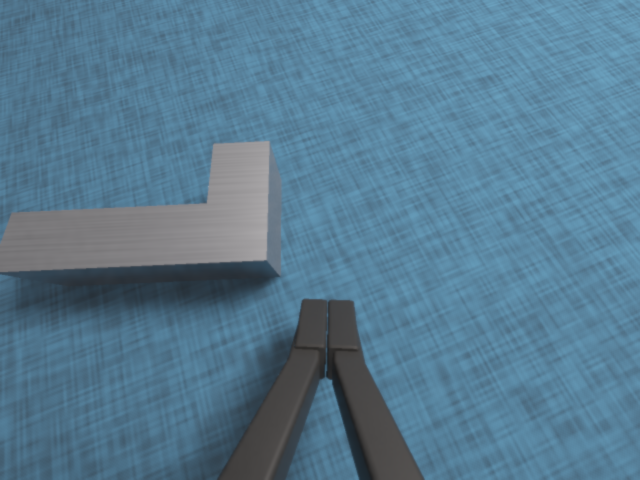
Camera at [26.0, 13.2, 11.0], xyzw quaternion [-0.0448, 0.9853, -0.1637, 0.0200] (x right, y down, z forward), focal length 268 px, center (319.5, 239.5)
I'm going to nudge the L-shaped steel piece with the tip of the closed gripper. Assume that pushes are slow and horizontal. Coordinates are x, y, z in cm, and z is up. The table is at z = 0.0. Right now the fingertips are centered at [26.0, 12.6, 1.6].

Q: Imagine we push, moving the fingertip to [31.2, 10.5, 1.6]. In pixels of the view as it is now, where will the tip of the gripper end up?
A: [195, 243]

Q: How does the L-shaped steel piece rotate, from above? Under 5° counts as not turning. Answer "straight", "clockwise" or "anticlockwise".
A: anticlockwise

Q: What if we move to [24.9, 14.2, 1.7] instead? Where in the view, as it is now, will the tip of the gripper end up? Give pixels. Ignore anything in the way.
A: [360, 371]
